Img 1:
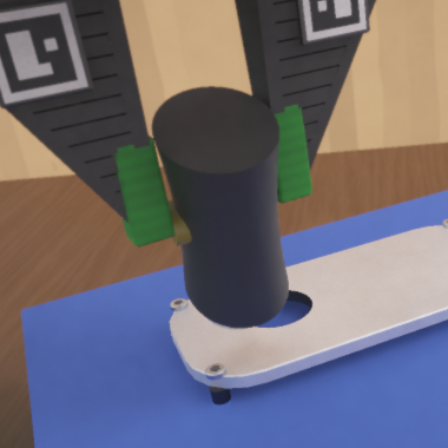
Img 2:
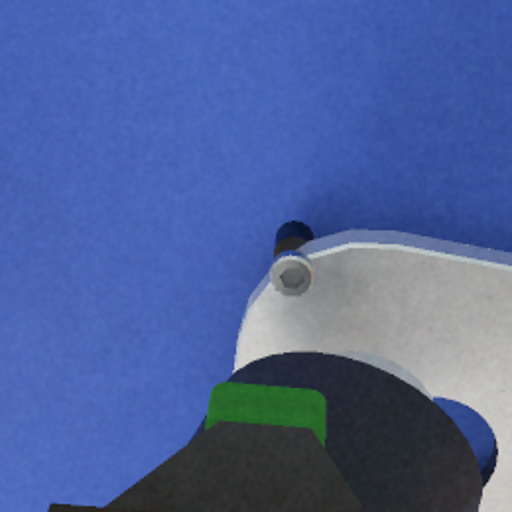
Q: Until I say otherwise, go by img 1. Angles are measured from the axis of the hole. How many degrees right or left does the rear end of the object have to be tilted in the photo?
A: 3° left.
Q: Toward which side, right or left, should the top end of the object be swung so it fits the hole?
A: left
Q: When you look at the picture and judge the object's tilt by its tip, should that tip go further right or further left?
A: The tip should go further right.
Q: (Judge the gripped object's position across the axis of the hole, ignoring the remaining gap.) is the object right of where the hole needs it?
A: no
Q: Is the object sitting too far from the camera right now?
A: No
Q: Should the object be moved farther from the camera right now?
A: Yes
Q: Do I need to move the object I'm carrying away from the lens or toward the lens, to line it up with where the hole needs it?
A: I need to move it away from the lens.
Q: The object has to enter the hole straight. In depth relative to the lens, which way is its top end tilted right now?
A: Toward the lens
